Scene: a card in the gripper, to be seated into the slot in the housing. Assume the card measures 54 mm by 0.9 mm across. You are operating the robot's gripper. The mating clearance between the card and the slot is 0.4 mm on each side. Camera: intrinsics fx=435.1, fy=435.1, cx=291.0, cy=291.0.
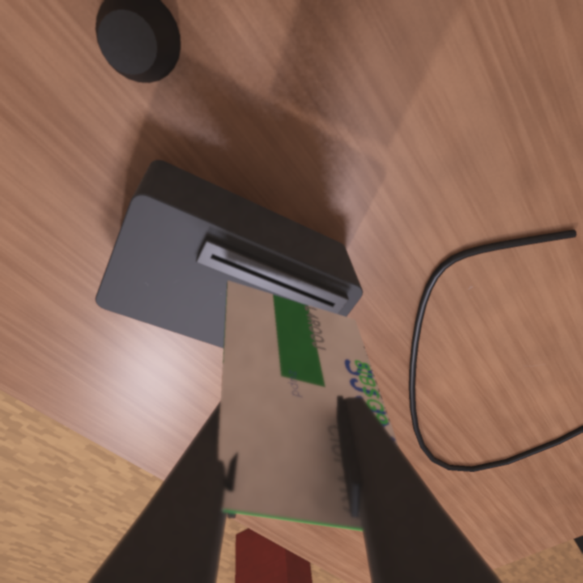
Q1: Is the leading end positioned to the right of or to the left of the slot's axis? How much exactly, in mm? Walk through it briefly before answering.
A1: Leading end at (294, 301), slot at (276, 282)
Gap along the axis ≈ 9.3 mm
Pushed straight in, it lands at (291, 288)
Its miss has a component of 14.7 px to the right
Scale that way ≈ 2.5 px/mm
Offset = 14.7 / 2.5 = 5.9 mm
So: 5.9 mm right

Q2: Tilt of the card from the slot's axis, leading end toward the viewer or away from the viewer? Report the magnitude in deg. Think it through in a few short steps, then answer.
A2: If it were straight, the card would be seen about 36° from end-on
It's seen about 36° from end-on
Its tail end leans 36 - 36 = 0°
So: 0 deg

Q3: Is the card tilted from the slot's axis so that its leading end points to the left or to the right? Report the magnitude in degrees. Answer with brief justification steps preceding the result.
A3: Leading end at (294, 301)
50 mm back along its center line: (310, 401)
If it were straight, that would be at (310, 401)
The difference has a component of 0.0 px to the right
At about 3.43 px/mm, that's 0.0 / 3.43 = 0.0 mm
Its tail end leans asin(0.0 / 50) = 0° that way
So: 0 deg

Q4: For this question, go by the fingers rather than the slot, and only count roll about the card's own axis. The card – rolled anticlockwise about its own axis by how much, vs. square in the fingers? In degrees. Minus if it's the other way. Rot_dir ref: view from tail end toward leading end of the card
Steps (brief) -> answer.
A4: Across its leading end, its midline runs from (230, 282) to (351, 319)
Square in the fingers, that would run from (227, 305) to (359, 297)
So it's rolled about 24° clockwise
So: -24

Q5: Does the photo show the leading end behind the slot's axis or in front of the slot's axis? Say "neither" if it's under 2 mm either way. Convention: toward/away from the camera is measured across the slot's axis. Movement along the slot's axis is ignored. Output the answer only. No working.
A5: behind

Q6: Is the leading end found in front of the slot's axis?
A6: no

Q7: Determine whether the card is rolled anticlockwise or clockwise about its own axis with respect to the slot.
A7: anticlockwise

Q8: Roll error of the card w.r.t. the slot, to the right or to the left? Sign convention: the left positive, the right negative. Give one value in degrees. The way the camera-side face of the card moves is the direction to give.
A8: 5

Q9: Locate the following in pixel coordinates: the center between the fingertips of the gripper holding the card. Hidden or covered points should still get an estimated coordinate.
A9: (292, 409)

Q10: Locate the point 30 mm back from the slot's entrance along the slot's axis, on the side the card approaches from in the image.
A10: (281, 330)

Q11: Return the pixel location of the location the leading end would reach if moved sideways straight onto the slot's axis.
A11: (277, 295)

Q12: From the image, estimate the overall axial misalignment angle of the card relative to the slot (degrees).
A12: 0
